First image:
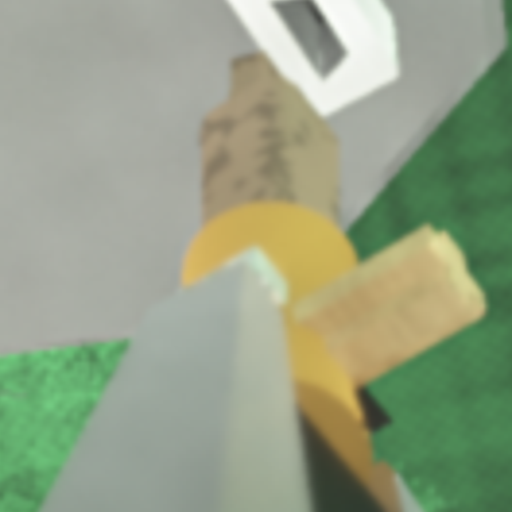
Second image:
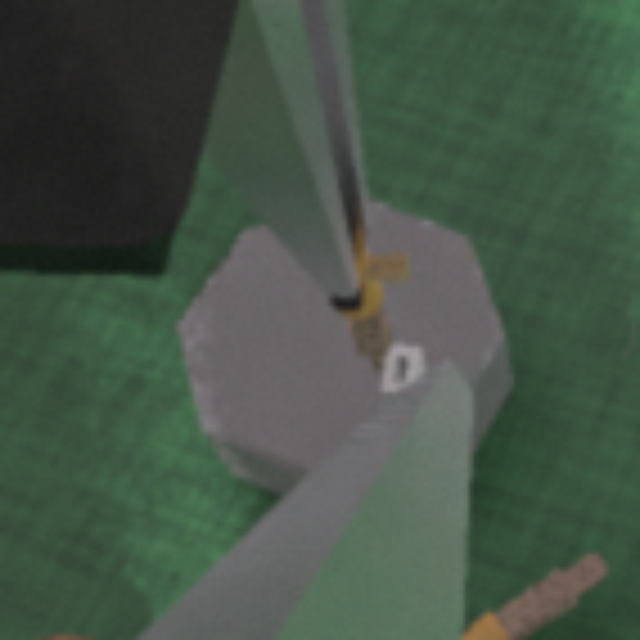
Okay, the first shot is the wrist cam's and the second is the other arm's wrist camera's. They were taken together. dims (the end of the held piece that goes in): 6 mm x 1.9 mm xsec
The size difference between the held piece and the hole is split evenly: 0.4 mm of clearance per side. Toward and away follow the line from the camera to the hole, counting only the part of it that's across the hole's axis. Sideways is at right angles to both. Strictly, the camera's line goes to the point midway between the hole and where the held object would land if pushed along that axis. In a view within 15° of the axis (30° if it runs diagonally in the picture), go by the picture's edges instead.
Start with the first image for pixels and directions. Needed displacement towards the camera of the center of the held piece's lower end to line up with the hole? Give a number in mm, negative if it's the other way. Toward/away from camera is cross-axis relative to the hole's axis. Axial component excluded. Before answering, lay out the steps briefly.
The first image: leading end at [270, 72], hole at [313, 33]
The second image: leading end at [383, 363], hole at [400, 368]
Let g be the gap along the axis, d the offset away from the first image's camera, and s the offset to the right in the first image
s ≈ -2.9 mm
In the first image it looks 2.4 mm out along the axis: 0.42 g + 0.91 d + 0.02 s = 2.4
In the second image it looks 2.1 mm out along the axis: 0.52 g - 0.51 d - 0.69 s = 2.1
Solving: g = 2.0 mm, d = 1.8 mm
Final answer: 1.8

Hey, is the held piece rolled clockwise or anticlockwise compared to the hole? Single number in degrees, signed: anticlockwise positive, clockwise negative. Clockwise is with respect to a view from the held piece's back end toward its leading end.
4

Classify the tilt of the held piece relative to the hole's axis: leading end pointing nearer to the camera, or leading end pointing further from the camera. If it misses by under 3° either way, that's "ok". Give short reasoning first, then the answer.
If it were straight, the held piece would be seen about 26° from end-on
It's seen about 26° from end-on
Its back end leans 26 - 26 = 0°
Final answer: ok

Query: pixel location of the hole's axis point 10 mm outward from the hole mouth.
[316, 100]

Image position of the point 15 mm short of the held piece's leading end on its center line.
[270, 181]

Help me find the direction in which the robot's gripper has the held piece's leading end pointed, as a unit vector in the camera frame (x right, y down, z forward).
[-0.02, -0.45, 0.89]

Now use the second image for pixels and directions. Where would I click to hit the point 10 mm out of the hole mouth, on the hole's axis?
[392, 344]

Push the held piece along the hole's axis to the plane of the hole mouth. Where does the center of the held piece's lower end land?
[384, 368]

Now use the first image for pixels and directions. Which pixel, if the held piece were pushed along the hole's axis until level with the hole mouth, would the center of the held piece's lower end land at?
[270, 58]

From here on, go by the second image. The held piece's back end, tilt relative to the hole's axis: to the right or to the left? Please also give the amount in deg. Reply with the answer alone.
0°
